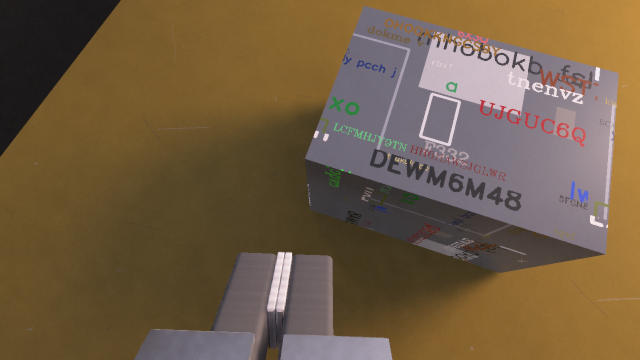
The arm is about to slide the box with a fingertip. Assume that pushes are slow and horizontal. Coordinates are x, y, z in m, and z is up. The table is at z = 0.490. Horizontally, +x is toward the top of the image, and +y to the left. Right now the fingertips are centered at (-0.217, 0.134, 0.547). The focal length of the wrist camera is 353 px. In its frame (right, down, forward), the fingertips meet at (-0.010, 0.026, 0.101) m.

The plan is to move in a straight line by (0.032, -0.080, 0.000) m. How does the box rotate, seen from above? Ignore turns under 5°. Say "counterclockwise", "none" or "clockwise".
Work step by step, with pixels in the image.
The push goes from (285, 270) to (541, 167).
In the image, it goes mostly right.
The center of mass is at (438, 152). Projected to the push's height, it's at (463, 120).
The push's line passes below the center of mass.
Pushing right, below the center of mass, turns it counterclockwise.
Answer: counterclockwise
